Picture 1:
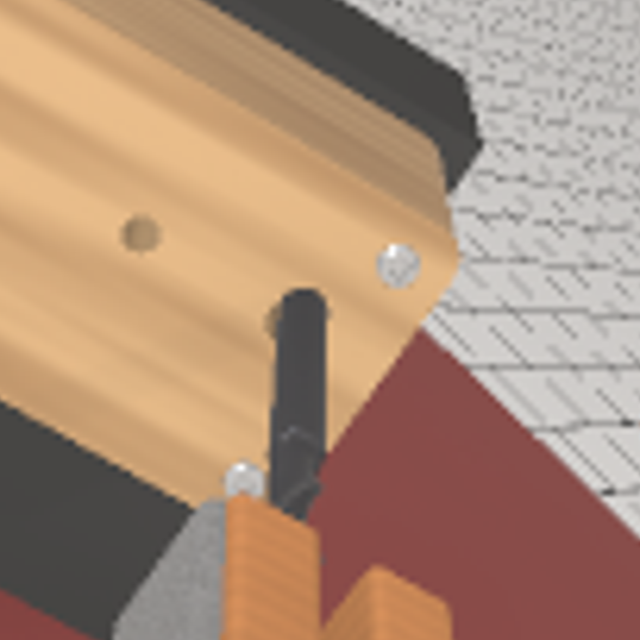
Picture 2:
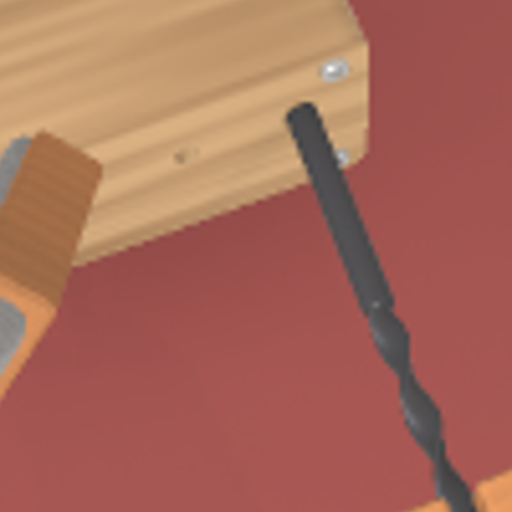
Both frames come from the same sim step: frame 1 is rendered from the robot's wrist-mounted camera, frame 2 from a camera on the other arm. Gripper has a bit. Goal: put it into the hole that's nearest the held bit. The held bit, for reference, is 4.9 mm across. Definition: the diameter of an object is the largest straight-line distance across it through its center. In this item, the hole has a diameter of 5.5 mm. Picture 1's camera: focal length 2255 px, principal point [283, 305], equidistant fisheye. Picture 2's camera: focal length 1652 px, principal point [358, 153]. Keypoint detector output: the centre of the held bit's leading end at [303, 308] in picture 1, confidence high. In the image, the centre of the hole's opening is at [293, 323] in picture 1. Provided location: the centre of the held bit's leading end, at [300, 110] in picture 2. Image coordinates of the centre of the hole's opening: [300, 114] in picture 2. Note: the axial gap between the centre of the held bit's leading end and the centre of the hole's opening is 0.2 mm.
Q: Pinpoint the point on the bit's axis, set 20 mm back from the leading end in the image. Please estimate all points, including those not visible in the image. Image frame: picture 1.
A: [299, 393]
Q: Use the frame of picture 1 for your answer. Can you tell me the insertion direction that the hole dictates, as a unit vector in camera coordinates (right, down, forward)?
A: [-0.01, -0.40, 0.92]
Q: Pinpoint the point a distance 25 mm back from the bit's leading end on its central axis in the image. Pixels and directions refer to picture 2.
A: [359, 258]
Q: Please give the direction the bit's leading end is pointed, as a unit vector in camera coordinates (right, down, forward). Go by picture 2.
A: [-0.35, -0.84, 0.42]
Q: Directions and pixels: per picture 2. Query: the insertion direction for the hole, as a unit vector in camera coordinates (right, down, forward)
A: [-0.38, -0.83, 0.42]
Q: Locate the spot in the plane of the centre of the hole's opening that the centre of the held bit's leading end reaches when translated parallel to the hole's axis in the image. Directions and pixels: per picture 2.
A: [299, 108]
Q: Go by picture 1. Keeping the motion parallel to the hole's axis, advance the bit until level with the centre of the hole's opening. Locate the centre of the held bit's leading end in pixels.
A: [303, 307]
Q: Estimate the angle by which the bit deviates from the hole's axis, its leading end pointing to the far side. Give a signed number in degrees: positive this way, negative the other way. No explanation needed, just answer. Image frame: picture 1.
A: 1
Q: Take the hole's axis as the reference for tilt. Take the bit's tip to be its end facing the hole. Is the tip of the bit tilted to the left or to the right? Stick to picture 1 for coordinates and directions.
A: The tip is tilted to the right.
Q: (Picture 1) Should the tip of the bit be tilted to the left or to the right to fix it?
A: The tip should be tilted to the left.
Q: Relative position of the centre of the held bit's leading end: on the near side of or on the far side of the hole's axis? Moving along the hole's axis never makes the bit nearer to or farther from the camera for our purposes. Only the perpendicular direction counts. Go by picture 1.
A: Near side
